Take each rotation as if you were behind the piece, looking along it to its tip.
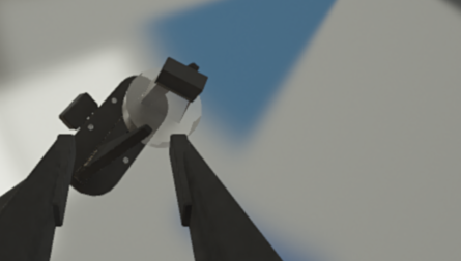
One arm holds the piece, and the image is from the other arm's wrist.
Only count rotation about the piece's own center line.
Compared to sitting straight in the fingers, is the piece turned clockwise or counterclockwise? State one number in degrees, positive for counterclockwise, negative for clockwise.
-11
